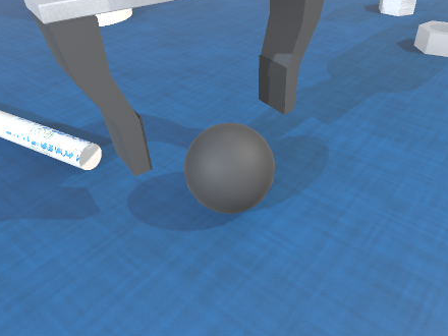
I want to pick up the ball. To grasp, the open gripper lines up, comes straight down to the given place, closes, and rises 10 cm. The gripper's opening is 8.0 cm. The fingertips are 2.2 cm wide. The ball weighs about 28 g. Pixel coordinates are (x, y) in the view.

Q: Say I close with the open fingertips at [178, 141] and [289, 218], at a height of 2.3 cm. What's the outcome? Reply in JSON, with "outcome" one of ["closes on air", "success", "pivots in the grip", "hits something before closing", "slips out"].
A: {"outcome": "success"}
